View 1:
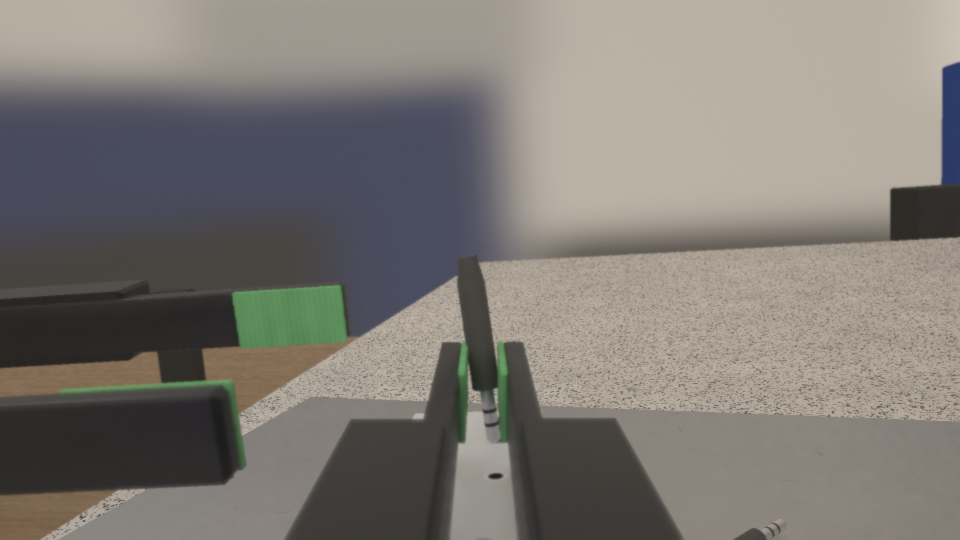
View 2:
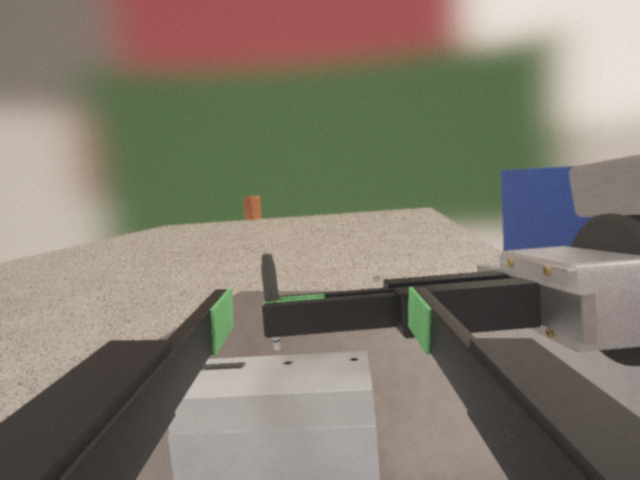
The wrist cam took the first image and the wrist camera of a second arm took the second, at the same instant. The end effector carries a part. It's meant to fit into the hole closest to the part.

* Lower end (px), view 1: (493, 440)
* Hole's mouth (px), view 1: (495, 476)
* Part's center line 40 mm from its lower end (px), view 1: (471, 284)
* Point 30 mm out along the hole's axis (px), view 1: (486, 357)
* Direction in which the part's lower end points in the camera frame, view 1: [0.14, 0.98, 0.11]
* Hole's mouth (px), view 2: (287, 362)
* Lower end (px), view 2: (277, 349)
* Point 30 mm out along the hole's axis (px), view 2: (282, 303)
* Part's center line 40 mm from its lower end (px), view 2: (268, 269)
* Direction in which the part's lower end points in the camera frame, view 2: [0.09, 0.98, 0.20]
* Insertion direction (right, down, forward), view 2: [0.08, 0.99, 0.13]
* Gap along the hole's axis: 7.4 mm
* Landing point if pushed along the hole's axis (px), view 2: (278, 363)
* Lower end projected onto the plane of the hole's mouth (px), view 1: (496, 468)
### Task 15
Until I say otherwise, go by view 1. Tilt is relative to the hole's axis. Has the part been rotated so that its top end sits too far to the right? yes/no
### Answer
no
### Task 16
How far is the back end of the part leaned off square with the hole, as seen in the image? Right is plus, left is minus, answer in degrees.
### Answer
-4°
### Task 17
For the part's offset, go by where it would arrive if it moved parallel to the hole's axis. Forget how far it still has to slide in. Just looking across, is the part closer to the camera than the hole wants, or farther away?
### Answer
farther away
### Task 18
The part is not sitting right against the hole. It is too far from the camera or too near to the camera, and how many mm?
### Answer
Too far from the camera, by 4.5 mm.
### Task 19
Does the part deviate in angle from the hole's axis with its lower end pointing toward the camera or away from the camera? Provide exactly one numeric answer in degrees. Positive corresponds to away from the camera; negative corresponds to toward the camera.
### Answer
-1
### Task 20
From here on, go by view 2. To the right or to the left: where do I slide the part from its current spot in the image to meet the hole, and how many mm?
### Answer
To the right, 4.4 mm
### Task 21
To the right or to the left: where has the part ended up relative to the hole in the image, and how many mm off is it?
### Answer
To the left, 4.4 mm
